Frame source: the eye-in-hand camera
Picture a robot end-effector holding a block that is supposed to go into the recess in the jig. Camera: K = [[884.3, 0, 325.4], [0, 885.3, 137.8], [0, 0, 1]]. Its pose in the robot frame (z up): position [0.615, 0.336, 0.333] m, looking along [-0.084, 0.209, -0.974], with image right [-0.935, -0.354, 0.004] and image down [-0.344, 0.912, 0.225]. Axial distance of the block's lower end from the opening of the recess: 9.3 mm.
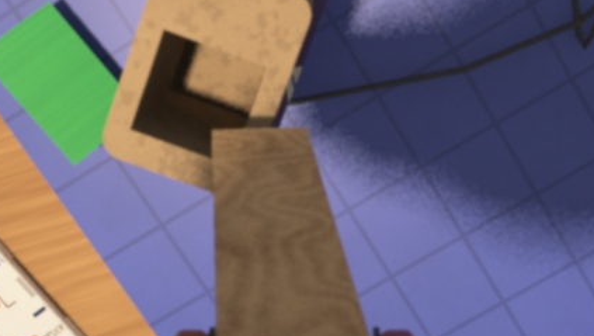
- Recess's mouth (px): [198, 98]
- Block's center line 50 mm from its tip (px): [278, 297]
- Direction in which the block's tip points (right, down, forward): [-0.13, -0.36, 0.92]
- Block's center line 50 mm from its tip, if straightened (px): [237, 255]
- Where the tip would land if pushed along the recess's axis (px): [262, 158]

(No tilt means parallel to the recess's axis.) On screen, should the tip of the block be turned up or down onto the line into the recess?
down

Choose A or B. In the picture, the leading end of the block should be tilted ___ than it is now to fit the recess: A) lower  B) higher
A

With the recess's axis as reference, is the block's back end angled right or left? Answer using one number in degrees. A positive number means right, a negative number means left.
7.0

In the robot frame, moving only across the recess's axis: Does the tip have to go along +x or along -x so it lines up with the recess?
+x

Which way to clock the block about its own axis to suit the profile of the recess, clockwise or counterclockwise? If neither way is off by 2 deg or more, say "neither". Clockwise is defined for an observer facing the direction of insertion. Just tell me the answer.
Clockwise

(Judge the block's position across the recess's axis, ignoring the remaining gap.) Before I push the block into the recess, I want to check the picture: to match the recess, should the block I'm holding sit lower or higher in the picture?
higher

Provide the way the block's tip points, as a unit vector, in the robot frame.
[0.16, -0.09, -0.98]

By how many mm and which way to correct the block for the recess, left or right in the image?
13.6 mm left

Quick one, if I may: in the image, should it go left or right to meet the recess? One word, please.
left

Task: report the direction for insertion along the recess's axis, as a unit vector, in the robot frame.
[0.00, 0.00, -1.00]

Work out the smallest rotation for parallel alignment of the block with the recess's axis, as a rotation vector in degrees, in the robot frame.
[5, 9, 0]
